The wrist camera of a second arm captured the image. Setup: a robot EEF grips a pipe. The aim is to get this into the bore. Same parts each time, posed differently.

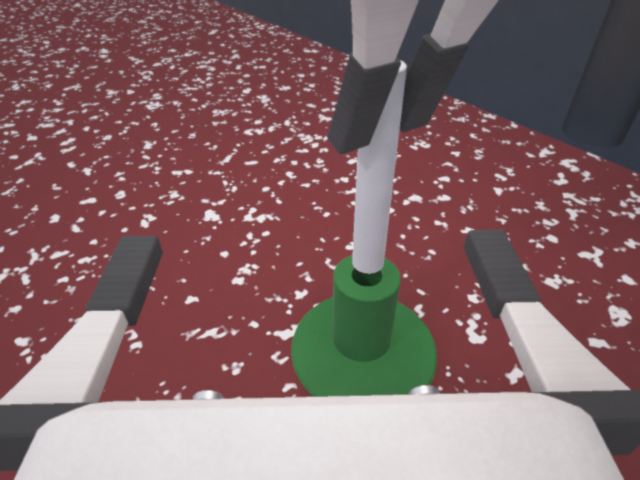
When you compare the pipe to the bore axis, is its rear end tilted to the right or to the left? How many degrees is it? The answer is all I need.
0 degrees
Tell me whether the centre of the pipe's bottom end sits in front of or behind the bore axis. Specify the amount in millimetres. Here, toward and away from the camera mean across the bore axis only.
0.0 mm

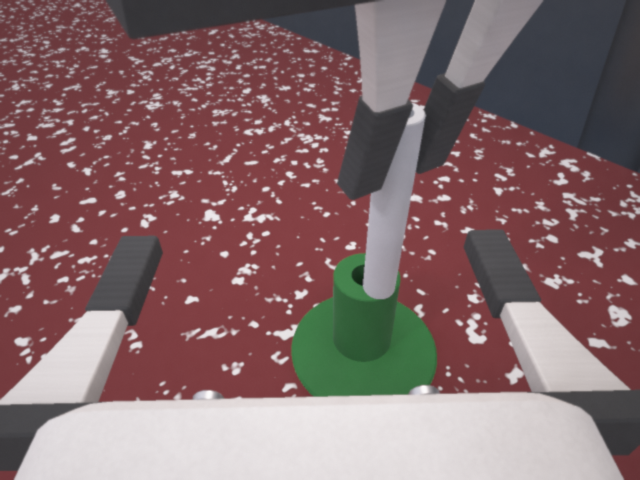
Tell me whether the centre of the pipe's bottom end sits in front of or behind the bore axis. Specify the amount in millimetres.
5.4 mm in front

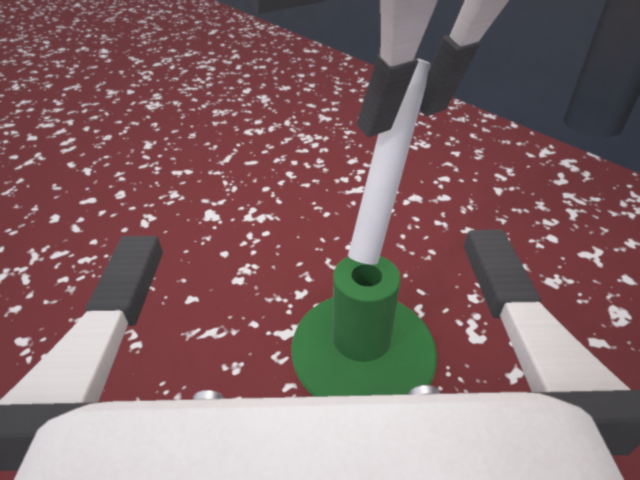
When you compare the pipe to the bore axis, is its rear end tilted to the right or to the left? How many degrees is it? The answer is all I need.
10 degrees right
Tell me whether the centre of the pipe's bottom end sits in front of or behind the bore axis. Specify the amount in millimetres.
3.3 mm behind
